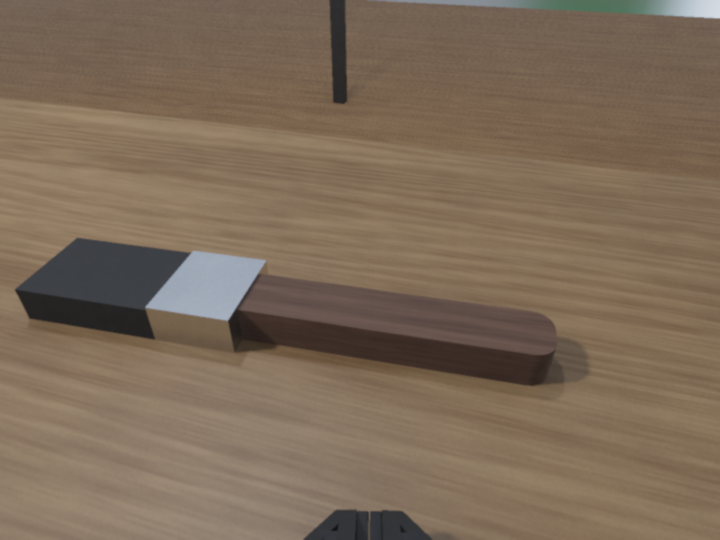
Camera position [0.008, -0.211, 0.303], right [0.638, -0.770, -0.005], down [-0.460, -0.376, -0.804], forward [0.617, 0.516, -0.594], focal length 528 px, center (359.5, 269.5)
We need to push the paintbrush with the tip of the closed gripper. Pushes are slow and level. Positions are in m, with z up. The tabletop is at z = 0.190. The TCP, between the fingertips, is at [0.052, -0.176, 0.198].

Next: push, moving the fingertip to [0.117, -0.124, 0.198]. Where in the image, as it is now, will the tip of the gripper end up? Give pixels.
[370, 274]

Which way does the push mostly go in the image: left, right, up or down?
up

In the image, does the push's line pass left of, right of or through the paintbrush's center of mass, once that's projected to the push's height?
Right of it

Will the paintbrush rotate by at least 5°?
Yes.

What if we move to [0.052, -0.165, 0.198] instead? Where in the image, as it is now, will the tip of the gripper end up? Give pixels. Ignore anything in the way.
[326, 492]

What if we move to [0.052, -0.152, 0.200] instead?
[284, 453]

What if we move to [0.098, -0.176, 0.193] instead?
[480, 399]
